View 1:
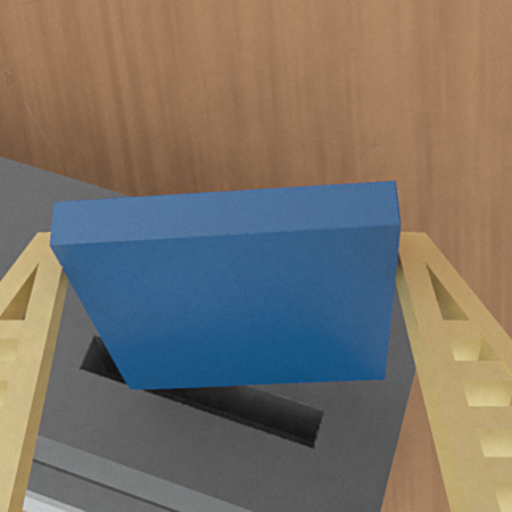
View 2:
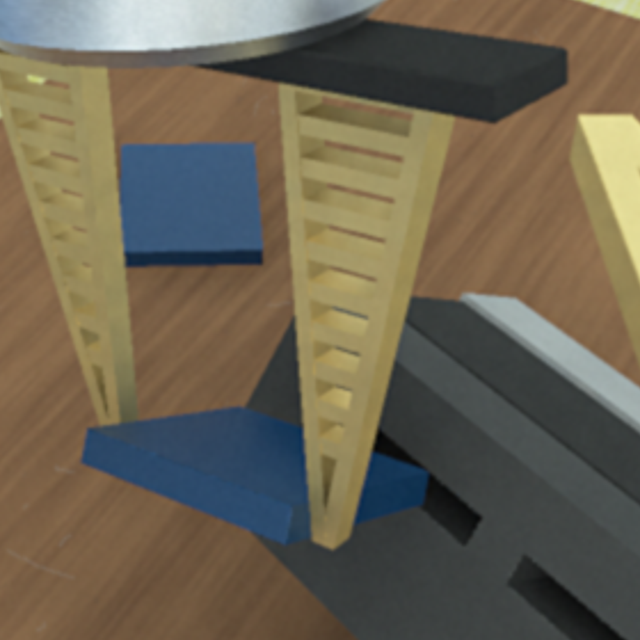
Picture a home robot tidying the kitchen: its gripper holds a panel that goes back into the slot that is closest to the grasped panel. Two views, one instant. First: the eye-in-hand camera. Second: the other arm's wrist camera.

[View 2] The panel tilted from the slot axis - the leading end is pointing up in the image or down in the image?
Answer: up
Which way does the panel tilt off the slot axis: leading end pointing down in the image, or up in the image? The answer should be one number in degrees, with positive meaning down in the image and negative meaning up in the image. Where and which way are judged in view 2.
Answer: -5
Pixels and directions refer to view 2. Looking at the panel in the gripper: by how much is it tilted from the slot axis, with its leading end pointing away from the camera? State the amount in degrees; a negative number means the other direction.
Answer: 6
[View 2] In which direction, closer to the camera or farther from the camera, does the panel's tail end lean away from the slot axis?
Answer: closer
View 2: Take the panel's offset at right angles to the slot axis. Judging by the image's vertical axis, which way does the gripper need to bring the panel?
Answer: Down
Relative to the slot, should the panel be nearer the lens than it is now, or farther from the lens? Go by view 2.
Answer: Nearer
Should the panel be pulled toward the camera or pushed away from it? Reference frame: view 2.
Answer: pulled
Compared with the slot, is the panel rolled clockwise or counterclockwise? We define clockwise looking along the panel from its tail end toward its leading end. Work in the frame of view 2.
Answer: counterclockwise
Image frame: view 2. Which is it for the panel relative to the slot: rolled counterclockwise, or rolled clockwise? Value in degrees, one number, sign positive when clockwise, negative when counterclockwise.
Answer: -19
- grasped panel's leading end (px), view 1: [255, 367]
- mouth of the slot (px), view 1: [200, 389]
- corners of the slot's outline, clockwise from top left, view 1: [94, 334], [324, 411], [313, 448], [79, 368]
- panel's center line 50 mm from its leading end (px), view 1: [224, 227]
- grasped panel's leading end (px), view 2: [327, 453]
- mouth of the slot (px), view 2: [390, 460]
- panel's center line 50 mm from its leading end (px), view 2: [193, 481]
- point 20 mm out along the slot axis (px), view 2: [334, 463]
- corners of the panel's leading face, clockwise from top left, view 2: [240, 405], [429, 471], [423, 504], [234, 436]
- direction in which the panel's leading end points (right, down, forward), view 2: [0.58, 0.10, 0.81]
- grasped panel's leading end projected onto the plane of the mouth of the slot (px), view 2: [349, 452]
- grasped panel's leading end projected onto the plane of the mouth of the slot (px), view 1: [253, 381]
